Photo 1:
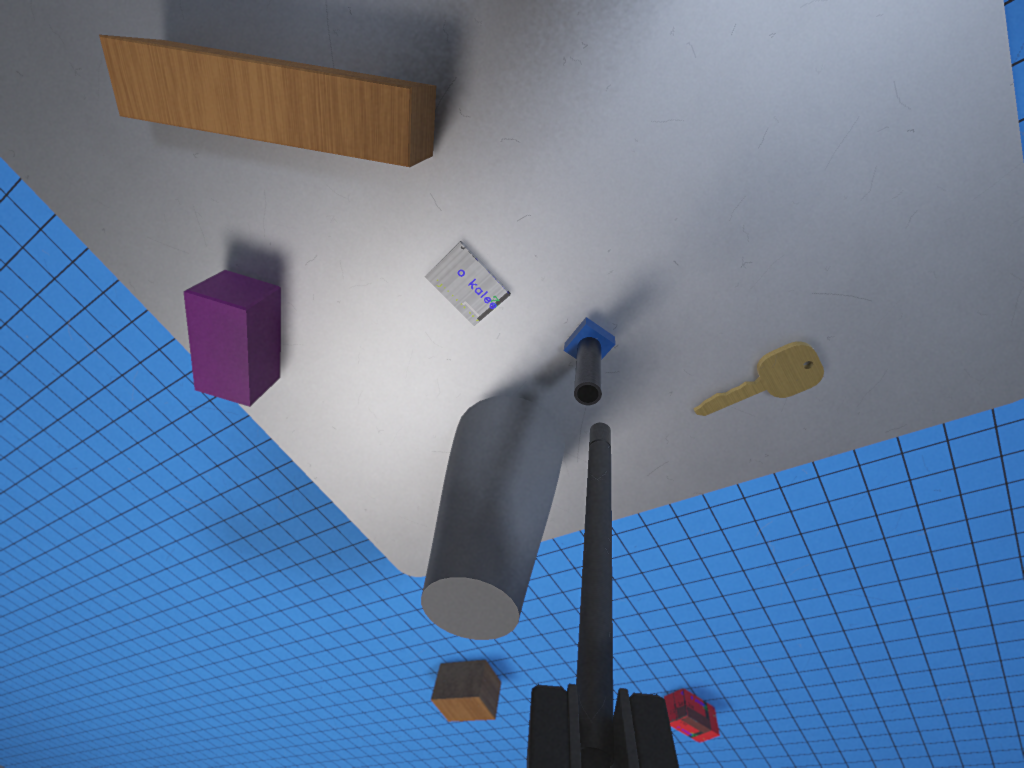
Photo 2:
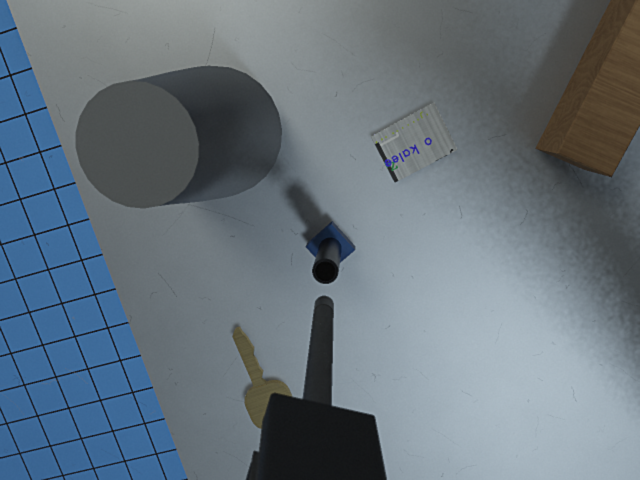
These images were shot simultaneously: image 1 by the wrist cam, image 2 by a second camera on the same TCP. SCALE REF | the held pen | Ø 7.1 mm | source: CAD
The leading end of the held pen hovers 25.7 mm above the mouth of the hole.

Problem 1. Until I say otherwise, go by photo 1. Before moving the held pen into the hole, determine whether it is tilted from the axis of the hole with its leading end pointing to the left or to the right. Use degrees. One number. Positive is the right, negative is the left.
1
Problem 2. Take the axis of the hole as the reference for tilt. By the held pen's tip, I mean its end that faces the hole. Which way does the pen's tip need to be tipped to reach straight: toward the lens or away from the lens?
Toward the lens, by 2°.
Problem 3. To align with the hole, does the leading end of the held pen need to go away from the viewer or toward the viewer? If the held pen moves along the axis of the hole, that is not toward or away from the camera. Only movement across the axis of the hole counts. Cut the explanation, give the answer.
Away
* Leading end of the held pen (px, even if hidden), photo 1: (600, 429)
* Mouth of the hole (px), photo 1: (587, 393)
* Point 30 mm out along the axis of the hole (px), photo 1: (586, 441)
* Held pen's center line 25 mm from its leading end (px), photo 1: (599, 477)
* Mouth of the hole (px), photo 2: (325, 271)
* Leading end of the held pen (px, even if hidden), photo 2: (324, 304)
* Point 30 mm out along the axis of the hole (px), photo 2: (320, 294)
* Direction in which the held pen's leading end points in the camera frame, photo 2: [0.03, -0.21, 0.98]
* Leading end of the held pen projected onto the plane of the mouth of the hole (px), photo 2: (328, 283)
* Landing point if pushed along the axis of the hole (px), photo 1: (600, 389)
